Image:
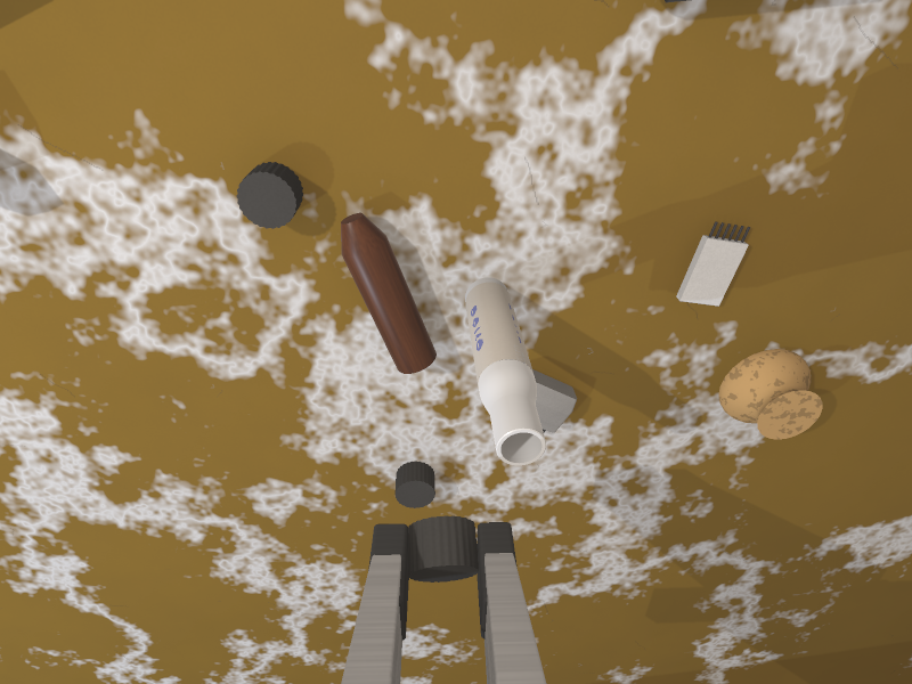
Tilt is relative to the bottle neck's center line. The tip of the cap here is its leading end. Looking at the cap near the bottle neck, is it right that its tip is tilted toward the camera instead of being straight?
Yes
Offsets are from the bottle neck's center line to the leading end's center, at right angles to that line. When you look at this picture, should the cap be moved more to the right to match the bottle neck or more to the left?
right
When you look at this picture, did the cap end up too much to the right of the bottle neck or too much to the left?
left
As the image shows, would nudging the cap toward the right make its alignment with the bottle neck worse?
No
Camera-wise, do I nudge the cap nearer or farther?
nearer
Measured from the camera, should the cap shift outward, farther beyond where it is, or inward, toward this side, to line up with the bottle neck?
Inward
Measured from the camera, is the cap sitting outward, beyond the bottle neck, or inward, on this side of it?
Outward
